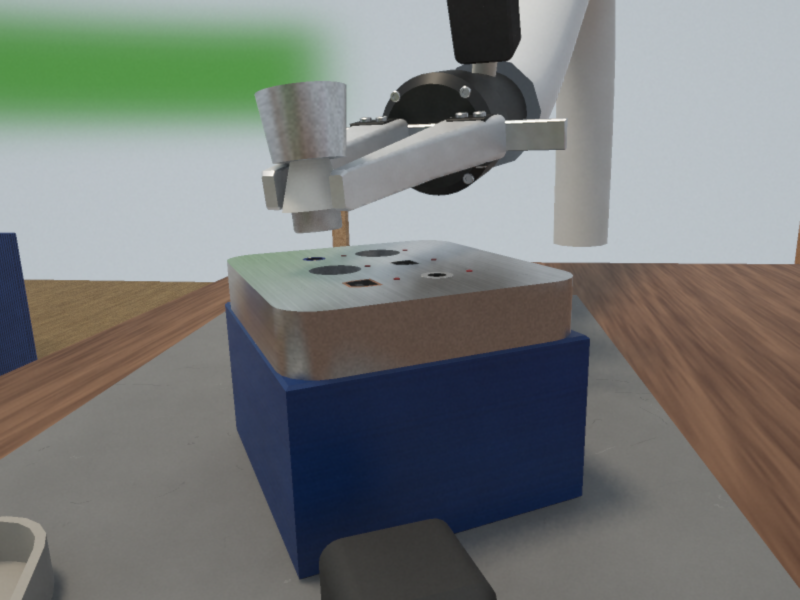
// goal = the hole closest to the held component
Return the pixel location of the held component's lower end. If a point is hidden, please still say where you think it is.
(318, 230)

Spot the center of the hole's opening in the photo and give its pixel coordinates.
(335, 269)

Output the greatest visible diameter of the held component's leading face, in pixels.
46

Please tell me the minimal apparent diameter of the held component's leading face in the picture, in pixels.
3

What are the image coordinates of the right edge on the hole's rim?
(361, 268)

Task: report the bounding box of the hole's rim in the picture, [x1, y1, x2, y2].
[308, 265, 361, 274]

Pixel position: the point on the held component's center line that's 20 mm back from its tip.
(310, 165)

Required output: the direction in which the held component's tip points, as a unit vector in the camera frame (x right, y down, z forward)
[0.10, 0.97, 0.20]

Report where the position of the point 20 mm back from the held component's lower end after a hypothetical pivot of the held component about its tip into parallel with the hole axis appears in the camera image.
(314, 165)

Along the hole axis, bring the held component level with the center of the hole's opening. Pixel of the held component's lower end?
(320, 274)

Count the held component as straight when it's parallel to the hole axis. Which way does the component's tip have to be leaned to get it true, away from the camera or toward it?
Away

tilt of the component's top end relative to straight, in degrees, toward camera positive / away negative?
-2°

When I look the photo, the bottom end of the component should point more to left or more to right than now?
left

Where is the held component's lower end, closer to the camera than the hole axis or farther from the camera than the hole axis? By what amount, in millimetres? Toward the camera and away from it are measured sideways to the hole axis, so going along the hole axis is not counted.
6.6 mm closer

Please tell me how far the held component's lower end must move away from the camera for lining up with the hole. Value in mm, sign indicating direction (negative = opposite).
6.6

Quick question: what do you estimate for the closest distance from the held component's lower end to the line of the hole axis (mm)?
8.1
